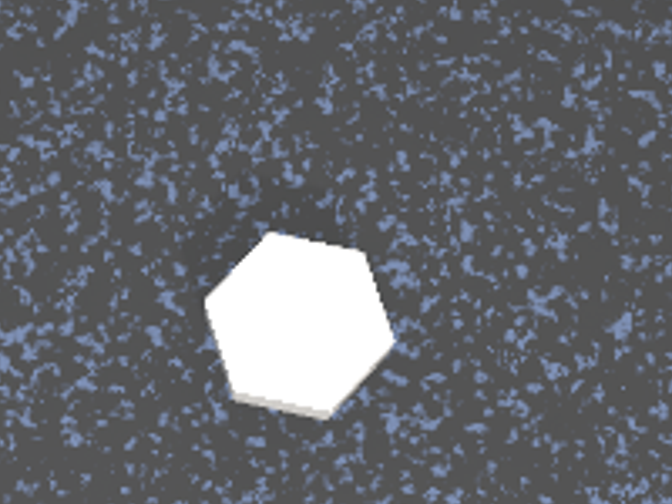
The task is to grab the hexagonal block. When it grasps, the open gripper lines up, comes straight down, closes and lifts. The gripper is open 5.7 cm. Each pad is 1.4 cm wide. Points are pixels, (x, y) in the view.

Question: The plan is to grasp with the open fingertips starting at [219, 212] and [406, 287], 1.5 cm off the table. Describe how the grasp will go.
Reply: The fingers miss it, and close on air.
